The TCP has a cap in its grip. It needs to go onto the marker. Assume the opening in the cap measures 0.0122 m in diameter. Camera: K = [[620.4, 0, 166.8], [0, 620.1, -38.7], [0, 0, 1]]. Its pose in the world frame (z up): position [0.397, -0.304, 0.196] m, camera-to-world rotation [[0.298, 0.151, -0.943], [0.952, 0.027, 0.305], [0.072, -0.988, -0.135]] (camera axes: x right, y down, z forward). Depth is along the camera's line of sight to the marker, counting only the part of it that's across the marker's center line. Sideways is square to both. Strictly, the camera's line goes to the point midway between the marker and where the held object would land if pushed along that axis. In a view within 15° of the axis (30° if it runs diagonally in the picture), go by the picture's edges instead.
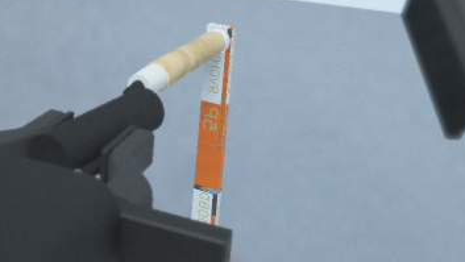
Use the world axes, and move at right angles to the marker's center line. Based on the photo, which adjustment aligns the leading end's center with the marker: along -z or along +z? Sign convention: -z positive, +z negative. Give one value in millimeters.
+7.0
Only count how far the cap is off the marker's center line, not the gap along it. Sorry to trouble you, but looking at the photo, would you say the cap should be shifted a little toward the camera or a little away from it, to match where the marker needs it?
away
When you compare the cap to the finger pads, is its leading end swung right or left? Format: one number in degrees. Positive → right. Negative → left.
+10
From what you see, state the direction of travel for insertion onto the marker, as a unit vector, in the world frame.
[-0.74, 0.68, 0.00]
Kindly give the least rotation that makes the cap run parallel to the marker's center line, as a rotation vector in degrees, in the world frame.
[0, 0, 5]
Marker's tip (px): [126, 93]
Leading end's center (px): [145, 109]
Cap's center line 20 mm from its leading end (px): [111, 127]
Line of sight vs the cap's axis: 37 deg
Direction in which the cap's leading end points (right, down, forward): [0.51, -0.08, 0.86]
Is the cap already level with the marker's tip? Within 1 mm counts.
No
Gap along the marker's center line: 26.3 mm
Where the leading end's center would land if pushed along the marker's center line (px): [177, 87]
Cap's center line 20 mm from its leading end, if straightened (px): [116, 128]
